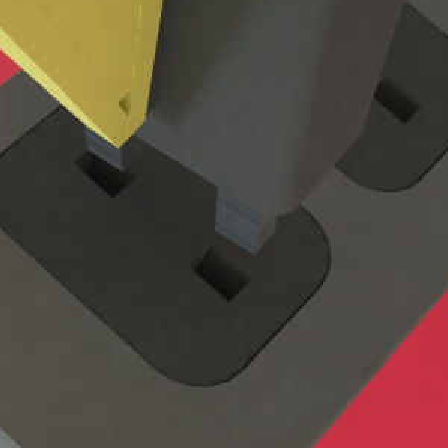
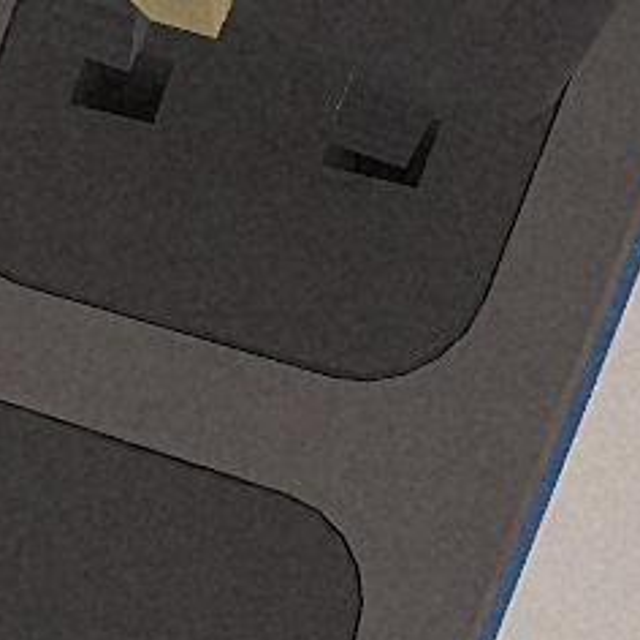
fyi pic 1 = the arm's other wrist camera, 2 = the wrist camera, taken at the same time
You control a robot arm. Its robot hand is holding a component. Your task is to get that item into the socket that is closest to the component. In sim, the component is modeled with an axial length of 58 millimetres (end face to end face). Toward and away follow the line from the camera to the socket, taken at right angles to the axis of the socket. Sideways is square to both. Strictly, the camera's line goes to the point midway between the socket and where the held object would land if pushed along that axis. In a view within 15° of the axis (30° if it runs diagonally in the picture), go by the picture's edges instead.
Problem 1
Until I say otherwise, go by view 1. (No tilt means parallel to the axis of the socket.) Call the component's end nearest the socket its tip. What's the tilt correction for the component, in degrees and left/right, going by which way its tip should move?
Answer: 17° left
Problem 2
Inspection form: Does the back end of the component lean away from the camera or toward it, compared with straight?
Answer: The back end leans 8° toward the camera.
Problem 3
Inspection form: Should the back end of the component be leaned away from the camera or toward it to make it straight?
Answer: The back end should be leaned 8° away from the camera.
